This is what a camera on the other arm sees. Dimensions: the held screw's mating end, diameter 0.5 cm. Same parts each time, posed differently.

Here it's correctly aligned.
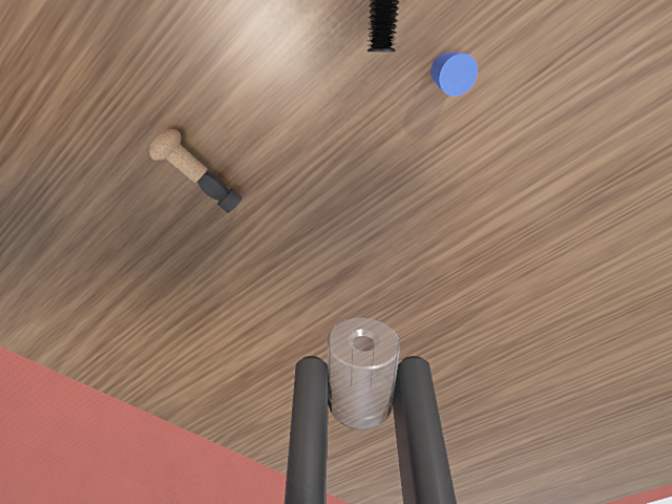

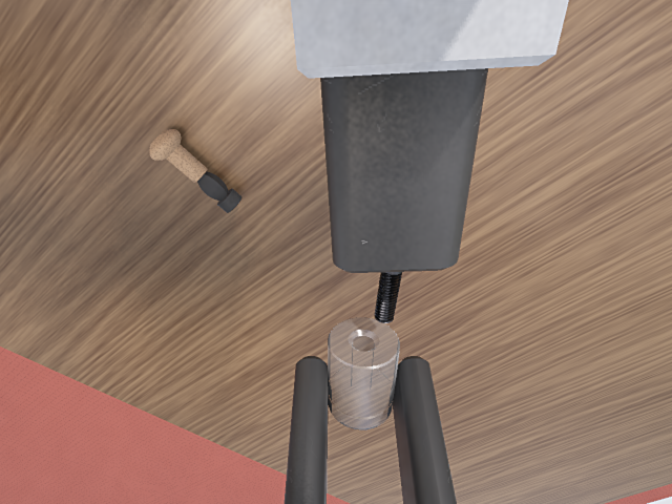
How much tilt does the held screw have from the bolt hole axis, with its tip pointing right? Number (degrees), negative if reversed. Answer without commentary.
-3

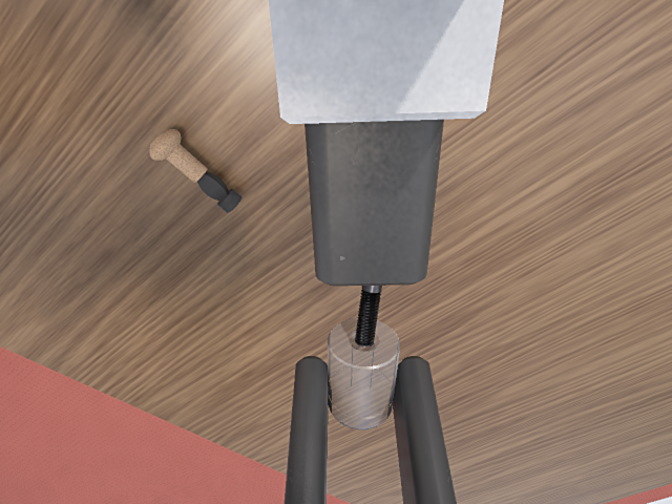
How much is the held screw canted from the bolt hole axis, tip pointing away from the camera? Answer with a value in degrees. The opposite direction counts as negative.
-17
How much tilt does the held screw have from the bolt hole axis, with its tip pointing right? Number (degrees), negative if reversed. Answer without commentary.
-4

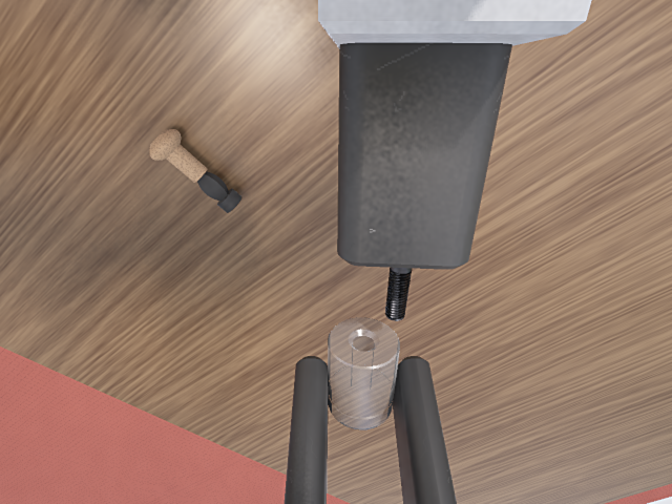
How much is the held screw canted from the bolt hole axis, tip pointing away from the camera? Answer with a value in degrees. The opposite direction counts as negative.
4
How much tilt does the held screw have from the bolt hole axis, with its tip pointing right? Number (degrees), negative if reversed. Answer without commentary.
-1

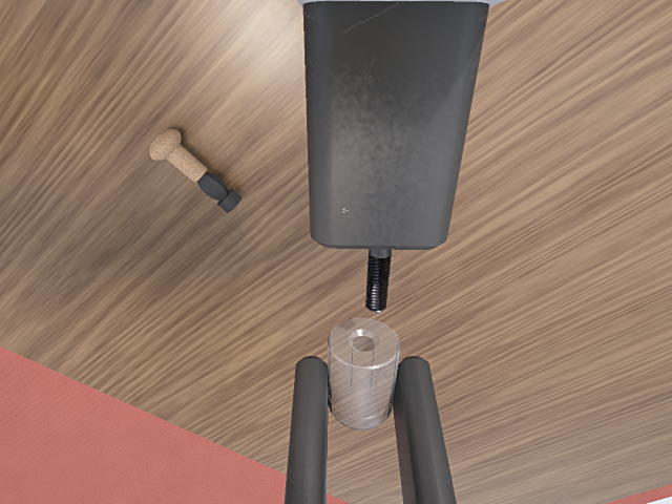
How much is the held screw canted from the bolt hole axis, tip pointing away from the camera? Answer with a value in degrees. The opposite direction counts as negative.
0
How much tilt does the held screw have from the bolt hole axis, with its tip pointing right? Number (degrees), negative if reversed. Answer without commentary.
0

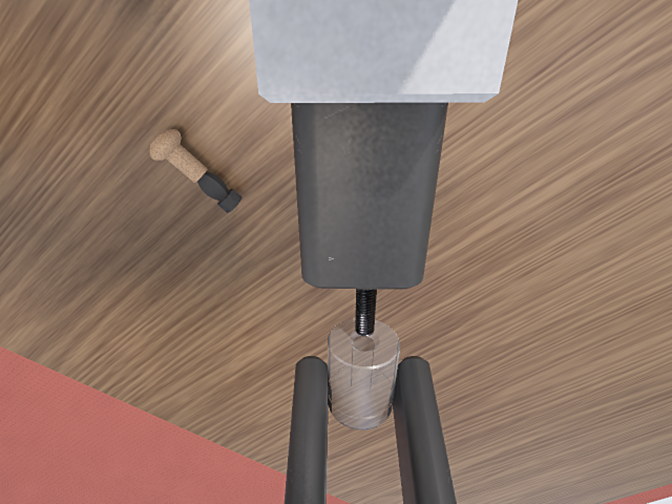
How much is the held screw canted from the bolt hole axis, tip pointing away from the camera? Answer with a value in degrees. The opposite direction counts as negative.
1
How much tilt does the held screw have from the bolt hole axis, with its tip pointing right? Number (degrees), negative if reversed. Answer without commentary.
1

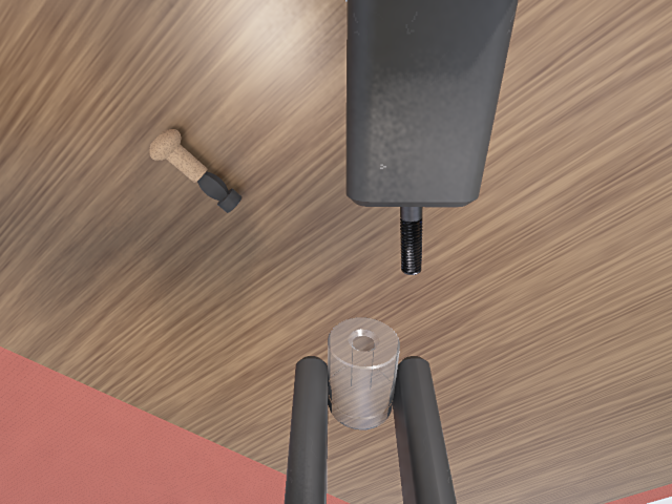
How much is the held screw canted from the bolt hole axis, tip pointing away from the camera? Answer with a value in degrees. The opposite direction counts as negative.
4
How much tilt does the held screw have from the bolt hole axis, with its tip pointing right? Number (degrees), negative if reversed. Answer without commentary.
6

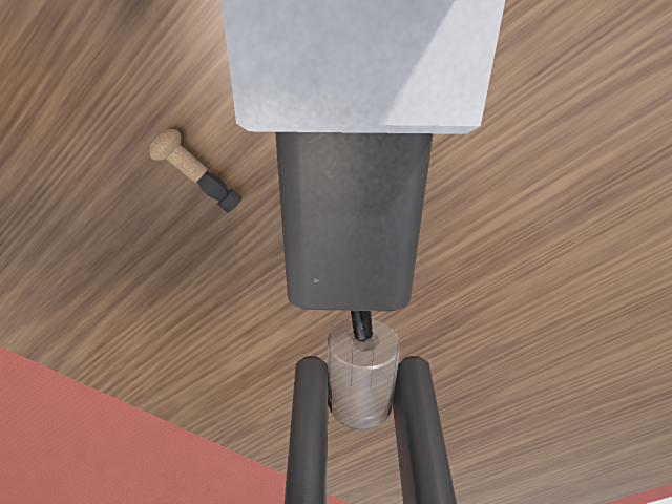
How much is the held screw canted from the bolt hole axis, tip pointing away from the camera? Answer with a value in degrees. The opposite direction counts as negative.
10
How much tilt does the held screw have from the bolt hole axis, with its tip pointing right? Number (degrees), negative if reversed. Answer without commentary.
6
